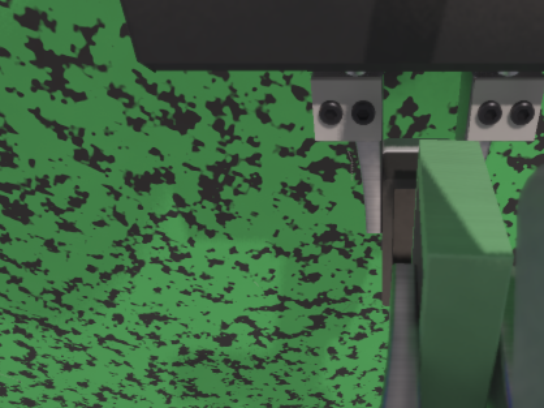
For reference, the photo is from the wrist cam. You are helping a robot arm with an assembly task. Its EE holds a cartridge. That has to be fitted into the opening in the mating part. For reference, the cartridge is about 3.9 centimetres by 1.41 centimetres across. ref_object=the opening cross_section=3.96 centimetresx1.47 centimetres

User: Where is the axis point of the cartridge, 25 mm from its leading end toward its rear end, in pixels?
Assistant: (448, 263)
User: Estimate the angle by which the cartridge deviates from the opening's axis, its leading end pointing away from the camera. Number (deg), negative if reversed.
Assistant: 6
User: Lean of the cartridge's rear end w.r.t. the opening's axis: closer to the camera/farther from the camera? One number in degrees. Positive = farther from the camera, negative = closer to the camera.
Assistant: -6
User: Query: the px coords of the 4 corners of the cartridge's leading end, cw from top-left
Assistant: (421, 140), (476, 142), (459, 276), (411, 274)
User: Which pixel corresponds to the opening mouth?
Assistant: (418, 248)
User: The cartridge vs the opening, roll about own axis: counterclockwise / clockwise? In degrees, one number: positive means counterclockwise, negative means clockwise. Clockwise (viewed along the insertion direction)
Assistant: -1
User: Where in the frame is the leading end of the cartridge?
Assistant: (441, 213)
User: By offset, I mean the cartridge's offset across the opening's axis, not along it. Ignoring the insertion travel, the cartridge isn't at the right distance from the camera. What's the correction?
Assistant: Move it farther from the camera.
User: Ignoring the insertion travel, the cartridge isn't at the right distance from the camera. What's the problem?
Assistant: It's too close to the camera.
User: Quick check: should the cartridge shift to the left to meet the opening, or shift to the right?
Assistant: It should shift to the left.
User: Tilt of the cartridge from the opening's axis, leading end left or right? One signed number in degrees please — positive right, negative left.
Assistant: 1
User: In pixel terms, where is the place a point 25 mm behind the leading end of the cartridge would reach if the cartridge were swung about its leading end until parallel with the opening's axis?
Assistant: (450, 273)
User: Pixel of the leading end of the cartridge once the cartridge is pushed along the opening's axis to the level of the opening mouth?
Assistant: (438, 188)
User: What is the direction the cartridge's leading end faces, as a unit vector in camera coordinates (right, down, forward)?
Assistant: [0.04, -0.56, 0.82]
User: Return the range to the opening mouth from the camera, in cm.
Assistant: 17.6 cm
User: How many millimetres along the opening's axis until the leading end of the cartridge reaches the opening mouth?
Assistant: 12.3 mm
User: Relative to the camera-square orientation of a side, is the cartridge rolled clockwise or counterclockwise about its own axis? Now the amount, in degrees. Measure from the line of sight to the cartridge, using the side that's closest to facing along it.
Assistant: 11° clockwise
